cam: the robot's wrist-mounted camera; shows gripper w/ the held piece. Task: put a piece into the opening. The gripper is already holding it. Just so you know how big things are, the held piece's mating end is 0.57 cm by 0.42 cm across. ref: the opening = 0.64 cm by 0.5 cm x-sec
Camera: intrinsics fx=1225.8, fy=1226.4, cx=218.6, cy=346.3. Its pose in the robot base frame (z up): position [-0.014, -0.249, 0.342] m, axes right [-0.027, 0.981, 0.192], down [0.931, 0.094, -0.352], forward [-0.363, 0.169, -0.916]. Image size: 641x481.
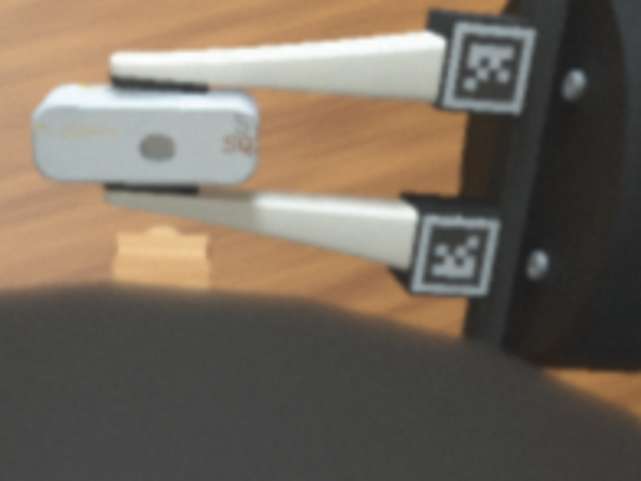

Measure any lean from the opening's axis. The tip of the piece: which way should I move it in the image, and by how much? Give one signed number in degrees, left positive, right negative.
-4°

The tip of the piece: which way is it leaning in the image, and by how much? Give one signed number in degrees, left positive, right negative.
4°

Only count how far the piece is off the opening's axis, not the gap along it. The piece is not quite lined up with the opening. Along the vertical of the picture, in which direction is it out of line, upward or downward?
Downward

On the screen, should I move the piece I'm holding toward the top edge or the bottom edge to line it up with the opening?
top

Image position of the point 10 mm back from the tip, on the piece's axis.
[161, 259]

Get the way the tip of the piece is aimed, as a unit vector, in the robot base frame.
[-0.69, 0.09, -0.72]

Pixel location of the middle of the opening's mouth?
[157, 148]

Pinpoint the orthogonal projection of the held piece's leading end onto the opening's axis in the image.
[141, 191]

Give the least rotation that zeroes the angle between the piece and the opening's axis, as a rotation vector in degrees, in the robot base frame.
[3, 0, -3]

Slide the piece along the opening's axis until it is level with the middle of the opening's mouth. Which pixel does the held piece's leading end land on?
[176, 190]

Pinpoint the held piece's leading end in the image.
[162, 239]

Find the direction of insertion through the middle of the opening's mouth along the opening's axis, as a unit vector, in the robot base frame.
[-0.68, 0.16, -0.72]

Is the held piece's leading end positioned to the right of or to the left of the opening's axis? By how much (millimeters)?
3 mm right

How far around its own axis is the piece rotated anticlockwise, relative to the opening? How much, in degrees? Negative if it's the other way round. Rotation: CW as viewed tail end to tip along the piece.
-2

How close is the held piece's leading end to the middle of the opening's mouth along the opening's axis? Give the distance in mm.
Unclear when looking along the axis: about 27 to 50 mm. A side view would settle it.

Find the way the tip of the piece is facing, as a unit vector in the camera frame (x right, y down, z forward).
[-0.03, -0.38, 0.93]
